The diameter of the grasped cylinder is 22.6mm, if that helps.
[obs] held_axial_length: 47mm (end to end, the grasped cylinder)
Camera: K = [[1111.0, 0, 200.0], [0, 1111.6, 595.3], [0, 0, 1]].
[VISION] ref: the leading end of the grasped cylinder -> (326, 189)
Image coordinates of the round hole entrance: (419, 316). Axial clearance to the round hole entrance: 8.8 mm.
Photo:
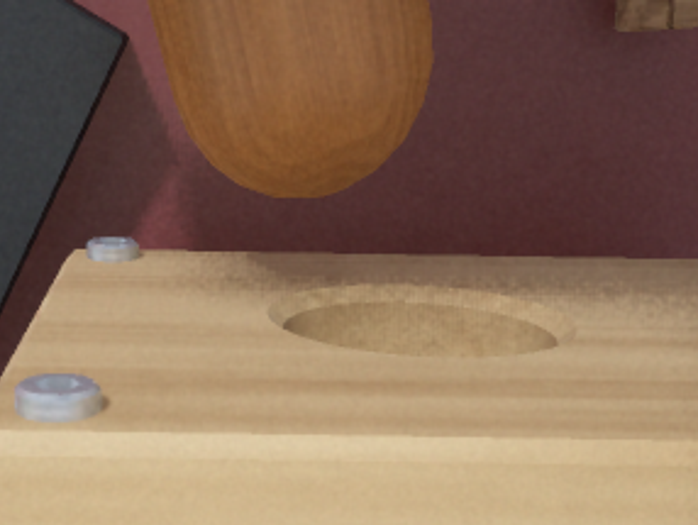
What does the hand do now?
Swing the grasped cylinder's back end 16 deg right and 6 deg away from the camera, pivoting on its tip. Move the grasped cylinder 9.0 mm right and 9.6 mm towards the camera. Then guide it straight in.
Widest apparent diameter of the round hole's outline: 277 px
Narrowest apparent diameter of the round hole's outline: 63 px
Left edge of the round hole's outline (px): (283, 309)
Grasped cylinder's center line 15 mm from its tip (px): (289, 10)
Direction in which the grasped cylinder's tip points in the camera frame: [0.27, 0.83, 0.49]
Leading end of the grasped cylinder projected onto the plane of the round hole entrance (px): (320, 288)
